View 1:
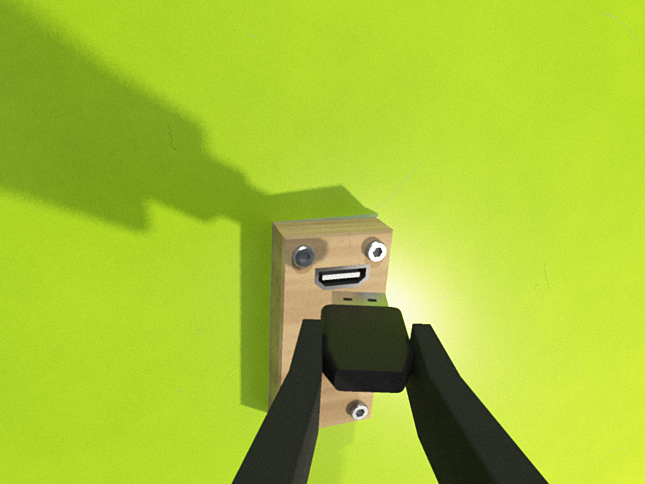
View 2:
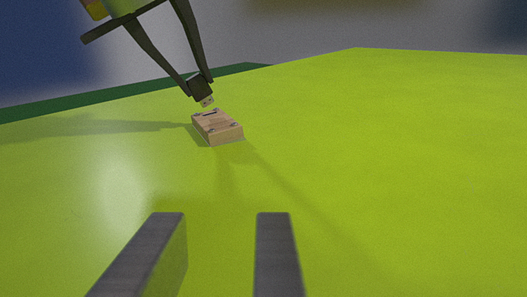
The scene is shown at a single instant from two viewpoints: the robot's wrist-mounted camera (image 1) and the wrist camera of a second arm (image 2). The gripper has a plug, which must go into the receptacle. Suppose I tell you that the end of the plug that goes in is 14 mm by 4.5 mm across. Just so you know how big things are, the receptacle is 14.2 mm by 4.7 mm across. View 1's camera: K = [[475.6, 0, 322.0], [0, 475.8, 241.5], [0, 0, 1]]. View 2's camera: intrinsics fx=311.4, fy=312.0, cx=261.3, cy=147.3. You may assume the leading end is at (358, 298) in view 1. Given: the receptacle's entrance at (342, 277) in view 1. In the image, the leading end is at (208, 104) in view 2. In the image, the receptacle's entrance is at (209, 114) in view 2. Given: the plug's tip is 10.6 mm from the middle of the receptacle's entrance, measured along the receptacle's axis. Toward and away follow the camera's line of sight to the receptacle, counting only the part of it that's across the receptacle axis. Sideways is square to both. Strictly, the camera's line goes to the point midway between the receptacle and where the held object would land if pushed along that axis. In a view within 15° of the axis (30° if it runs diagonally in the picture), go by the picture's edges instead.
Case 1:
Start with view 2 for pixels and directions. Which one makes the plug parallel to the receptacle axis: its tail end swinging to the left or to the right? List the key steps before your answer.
Leading end at (208, 104)
30 mm back along its center line: (193, 78)
If it were straight, that would be at (202, 74)
The difference has a component of 9.4 px to the left
At about 1.06 px/mm, that's 9.4 / 1.06 = 8.9 mm
Its tail end leans asin(8.9 / 30) = 17° that way, so its leading end points to the right
Answer: right
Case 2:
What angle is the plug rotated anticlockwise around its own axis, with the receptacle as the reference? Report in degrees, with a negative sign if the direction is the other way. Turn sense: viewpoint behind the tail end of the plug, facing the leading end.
1
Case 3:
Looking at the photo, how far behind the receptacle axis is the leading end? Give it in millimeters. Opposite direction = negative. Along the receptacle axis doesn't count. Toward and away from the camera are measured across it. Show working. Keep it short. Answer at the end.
View 2: leading end at (208, 104), receptacle at (209, 114)
View 1: leading end at (358, 298), receptacle at (342, 277)
Let g be the gap along the axis, d the offset away from view 2's camera, and s the offset to the right in view 2
s ≈ 0.7 mm
In view 2 it looks 9.7 mm out along the axis: 0.95 g + 0.31 d = 9.7
In view 1 it looks -0.6 mm across the axis (right is positive): 0.8 d + 0.6 s = -0.6
Solving: g = 10.6 mm, d = -1.3 mm
Answer: -1.3
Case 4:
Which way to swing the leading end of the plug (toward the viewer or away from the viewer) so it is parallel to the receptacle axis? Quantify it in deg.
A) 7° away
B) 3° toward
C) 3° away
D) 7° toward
D
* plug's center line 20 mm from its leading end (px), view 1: (364, 344)
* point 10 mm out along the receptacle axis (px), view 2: (208, 104)
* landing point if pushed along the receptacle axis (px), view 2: (210, 114)
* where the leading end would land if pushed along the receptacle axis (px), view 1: (343, 281)
